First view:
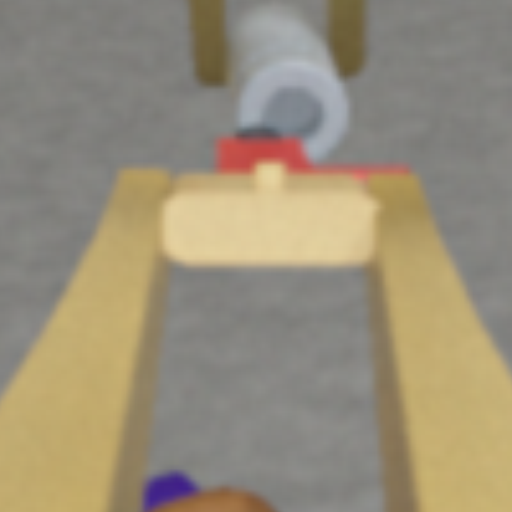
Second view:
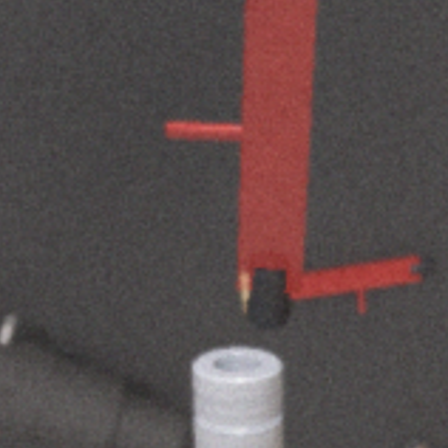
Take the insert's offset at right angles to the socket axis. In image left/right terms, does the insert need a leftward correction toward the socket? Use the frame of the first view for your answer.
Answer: No
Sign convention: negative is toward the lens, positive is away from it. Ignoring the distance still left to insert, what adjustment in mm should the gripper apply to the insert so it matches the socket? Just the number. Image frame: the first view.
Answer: -1
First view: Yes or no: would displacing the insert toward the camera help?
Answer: Yes
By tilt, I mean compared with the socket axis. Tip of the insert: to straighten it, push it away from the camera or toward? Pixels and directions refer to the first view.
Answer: Toward
